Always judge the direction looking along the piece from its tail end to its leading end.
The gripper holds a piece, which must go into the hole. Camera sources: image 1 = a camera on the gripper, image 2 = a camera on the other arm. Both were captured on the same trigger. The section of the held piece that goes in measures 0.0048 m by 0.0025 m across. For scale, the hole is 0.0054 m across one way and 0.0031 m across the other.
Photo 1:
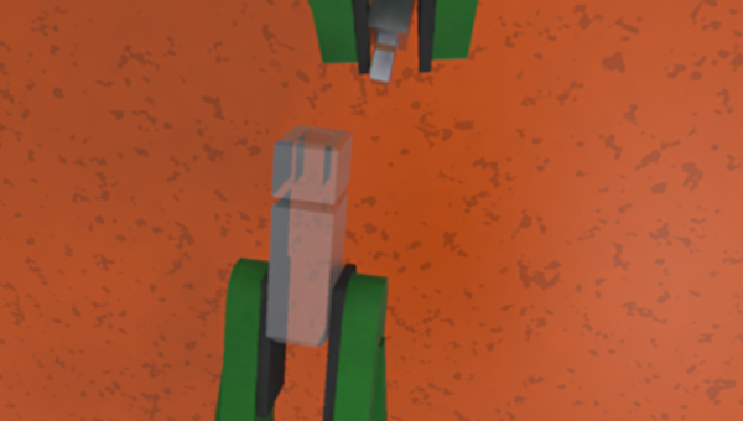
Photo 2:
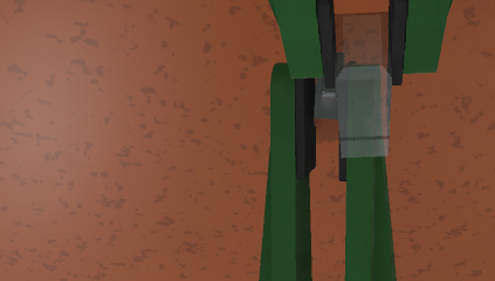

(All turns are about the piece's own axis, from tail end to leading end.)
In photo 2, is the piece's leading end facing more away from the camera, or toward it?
Toward
